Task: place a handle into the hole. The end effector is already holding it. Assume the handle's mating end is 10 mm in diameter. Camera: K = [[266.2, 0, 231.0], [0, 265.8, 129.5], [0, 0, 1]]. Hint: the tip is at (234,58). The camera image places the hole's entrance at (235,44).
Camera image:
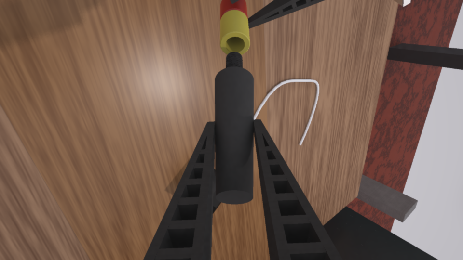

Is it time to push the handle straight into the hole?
No. Swing the handle's rear end 2° farther from the camera, pivoting on its tip. Move the handle 1 mm right and 6 mm closer to the camera. Then guide it straight in.
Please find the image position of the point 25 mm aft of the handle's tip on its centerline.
(234,88)
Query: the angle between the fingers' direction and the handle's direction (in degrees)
19
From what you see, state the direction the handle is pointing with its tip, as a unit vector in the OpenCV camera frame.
[0.00, -0.81, 0.58]
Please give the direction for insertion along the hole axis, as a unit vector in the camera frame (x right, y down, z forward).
[-0.02, -0.83, 0.56]
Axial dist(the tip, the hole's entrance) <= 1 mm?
no
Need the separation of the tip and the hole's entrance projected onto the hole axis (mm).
4
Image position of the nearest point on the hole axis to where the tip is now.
(235,49)
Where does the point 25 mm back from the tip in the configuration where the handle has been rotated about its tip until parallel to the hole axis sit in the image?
(235,89)
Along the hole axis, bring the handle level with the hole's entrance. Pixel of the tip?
(234,53)
